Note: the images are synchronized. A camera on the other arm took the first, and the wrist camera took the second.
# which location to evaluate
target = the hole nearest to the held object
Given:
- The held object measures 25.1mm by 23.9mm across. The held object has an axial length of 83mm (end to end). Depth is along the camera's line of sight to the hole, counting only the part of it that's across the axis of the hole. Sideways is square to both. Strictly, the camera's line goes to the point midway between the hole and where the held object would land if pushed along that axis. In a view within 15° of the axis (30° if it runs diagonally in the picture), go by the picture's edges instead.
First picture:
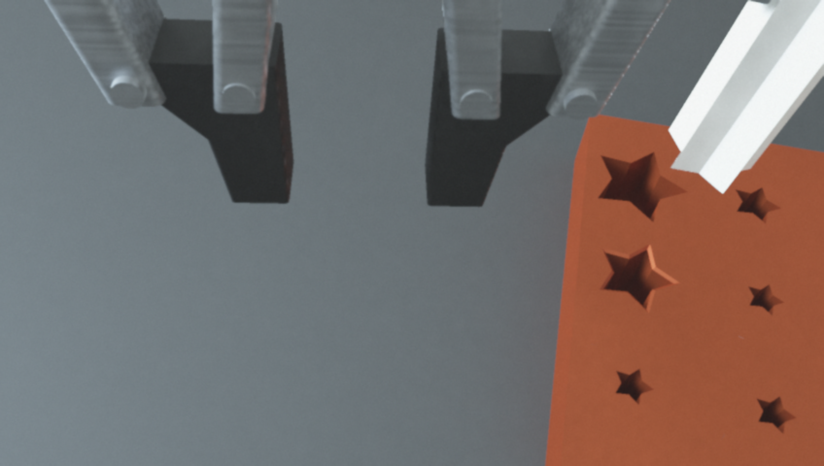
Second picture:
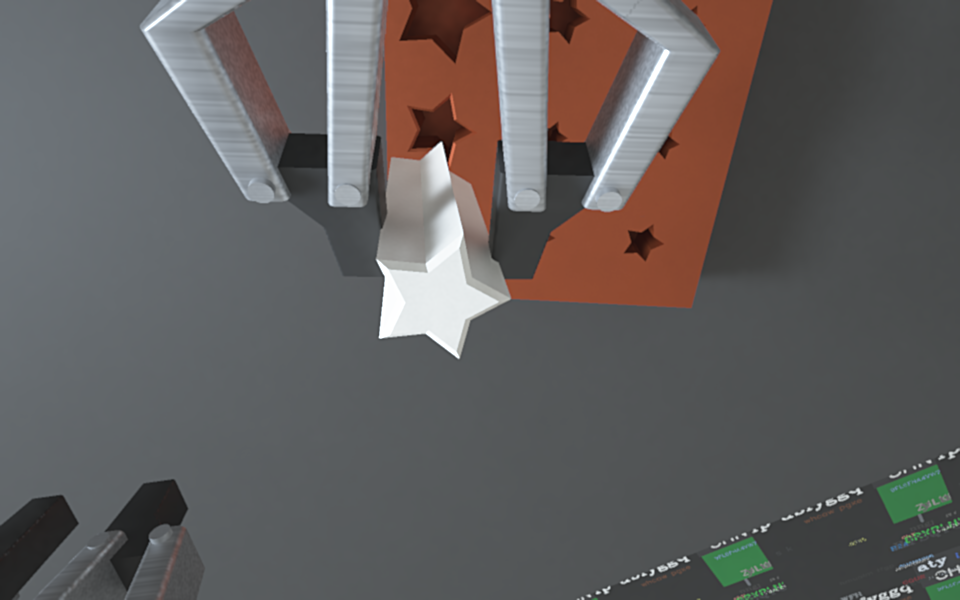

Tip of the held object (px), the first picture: (703, 160)
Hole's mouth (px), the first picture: (635, 274)
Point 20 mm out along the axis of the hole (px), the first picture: (652, 243)
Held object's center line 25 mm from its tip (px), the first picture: (748, 96)
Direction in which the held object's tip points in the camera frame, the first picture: [-0.16, 0.59, 0.79]
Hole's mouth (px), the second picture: (438, 131)
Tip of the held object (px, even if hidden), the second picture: (427, 182)
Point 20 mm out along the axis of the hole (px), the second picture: (434, 143)
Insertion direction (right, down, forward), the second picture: [0.01, -0.48, 0.88]
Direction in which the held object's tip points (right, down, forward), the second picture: [-0.11, -0.44, 0.89]
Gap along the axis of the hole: 64.5 mm
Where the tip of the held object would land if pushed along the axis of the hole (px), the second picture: (441, 134)
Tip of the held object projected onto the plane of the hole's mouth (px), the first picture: (639, 278)

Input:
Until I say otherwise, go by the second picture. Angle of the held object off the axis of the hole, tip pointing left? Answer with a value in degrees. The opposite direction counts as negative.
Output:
7

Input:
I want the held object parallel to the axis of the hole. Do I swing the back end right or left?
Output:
Left

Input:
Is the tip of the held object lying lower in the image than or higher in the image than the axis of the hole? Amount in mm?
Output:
1.2 mm lower

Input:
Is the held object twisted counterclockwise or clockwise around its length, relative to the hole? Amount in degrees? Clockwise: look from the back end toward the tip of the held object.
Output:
1 deg counterclockwise

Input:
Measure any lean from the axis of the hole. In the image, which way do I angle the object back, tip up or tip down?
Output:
Tip up

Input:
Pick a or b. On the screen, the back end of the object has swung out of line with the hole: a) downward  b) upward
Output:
b
